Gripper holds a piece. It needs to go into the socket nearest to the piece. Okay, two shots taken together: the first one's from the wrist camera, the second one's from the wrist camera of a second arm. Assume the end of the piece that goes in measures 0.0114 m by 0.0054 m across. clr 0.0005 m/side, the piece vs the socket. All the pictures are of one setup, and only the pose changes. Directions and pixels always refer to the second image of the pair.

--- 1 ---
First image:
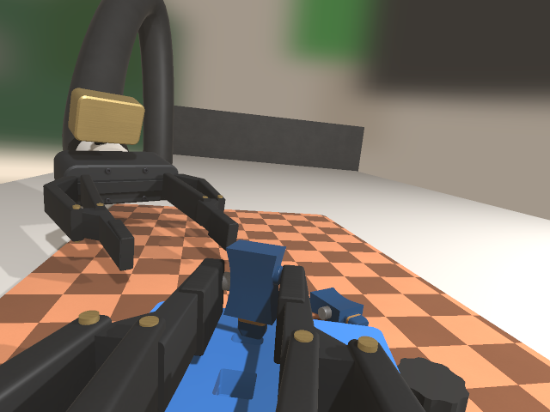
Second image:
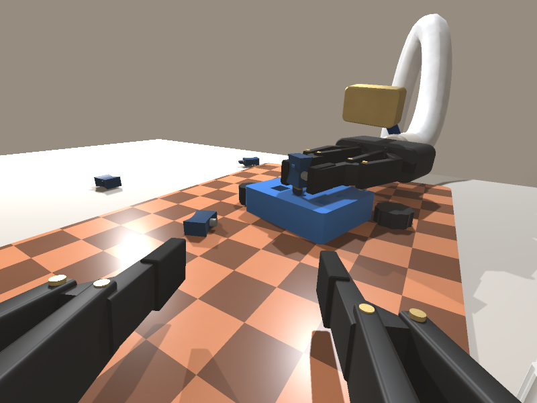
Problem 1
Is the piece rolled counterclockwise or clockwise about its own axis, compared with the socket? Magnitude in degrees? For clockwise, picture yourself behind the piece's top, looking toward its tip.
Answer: 13° clockwise
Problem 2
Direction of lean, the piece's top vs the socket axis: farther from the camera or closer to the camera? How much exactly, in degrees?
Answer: 1° closer
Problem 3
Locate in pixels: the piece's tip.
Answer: [297, 194]

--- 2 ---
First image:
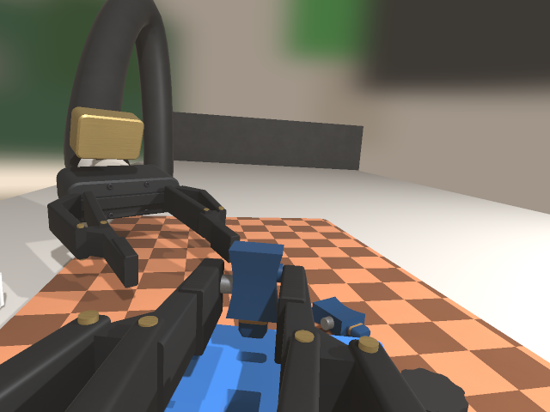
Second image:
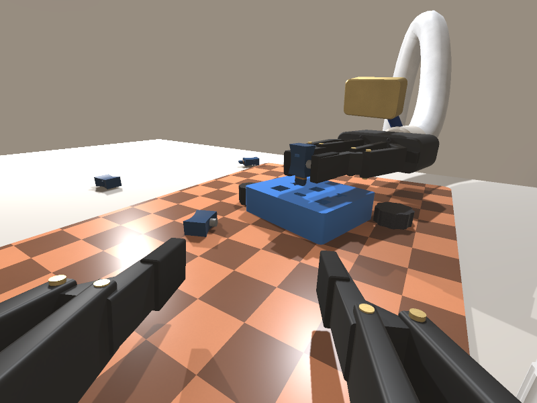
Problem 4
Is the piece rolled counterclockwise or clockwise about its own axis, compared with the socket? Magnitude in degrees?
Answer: 0°
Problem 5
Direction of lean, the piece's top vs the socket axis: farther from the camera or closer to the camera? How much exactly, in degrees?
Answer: 0°
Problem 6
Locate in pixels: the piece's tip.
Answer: [300, 184]

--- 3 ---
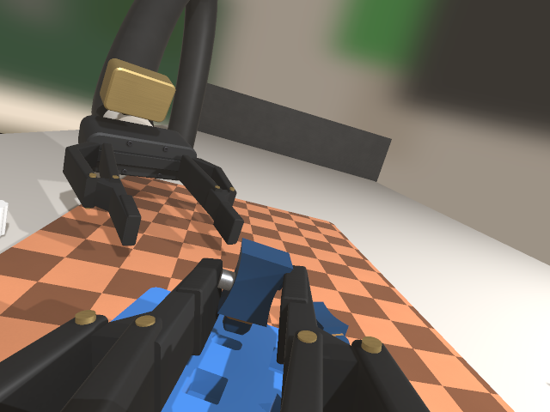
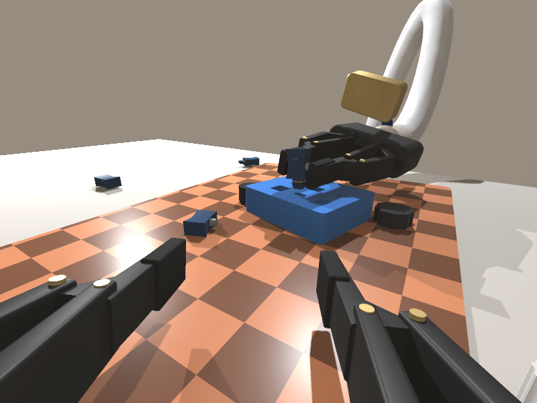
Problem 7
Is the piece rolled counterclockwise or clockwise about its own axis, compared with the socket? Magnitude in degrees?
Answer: 15° counterclockwise
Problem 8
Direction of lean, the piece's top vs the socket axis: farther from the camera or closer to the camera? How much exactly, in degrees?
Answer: 6° farther
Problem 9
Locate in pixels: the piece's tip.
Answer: [298, 188]

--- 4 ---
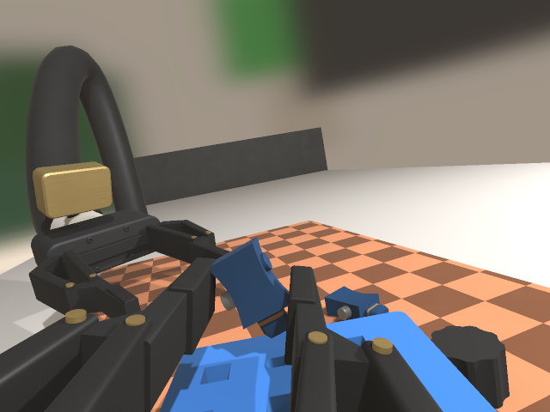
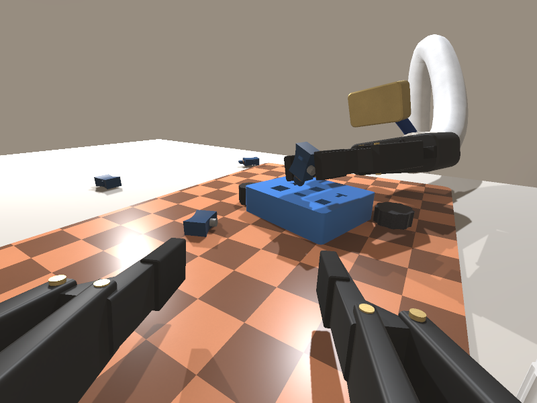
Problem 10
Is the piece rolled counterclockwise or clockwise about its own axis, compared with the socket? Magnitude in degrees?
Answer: 6° clockwise
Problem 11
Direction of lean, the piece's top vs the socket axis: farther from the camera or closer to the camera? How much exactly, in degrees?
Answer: 17° closer
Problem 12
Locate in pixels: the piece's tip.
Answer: [298, 183]

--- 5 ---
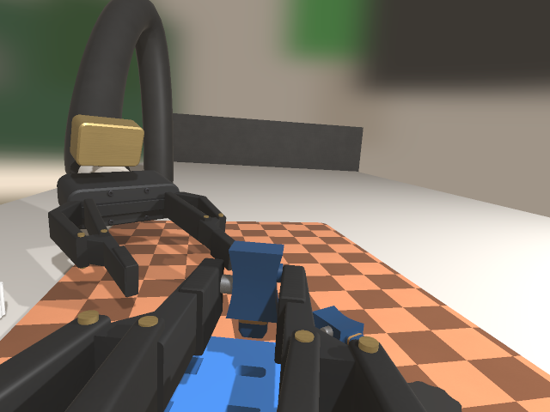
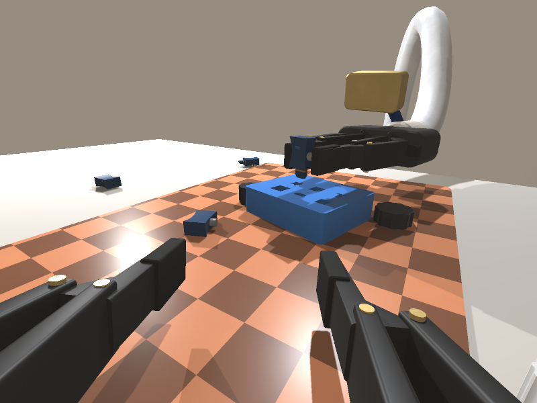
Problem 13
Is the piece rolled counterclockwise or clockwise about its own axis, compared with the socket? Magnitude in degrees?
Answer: 0°
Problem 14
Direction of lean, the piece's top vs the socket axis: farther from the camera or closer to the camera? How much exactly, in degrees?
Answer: 0°
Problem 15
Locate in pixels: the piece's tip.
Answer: [300, 177]
